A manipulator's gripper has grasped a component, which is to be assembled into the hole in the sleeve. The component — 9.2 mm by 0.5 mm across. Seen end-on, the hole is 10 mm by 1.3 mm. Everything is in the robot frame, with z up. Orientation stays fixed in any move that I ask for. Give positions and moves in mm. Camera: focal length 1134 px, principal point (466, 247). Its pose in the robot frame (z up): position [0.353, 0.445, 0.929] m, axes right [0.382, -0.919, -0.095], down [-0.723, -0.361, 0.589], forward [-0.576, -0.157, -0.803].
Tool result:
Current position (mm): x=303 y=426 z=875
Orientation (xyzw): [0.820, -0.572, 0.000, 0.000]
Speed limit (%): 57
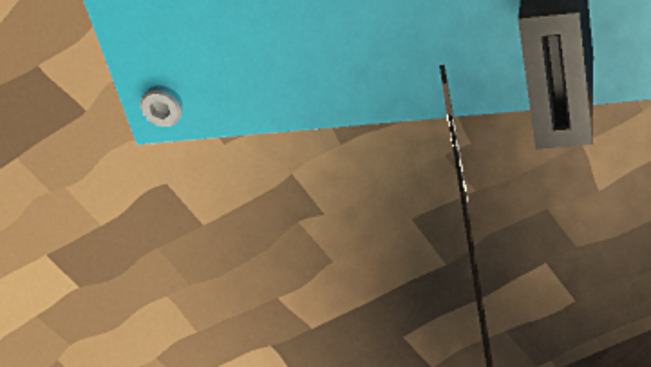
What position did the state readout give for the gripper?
x=303 y=426 z=875
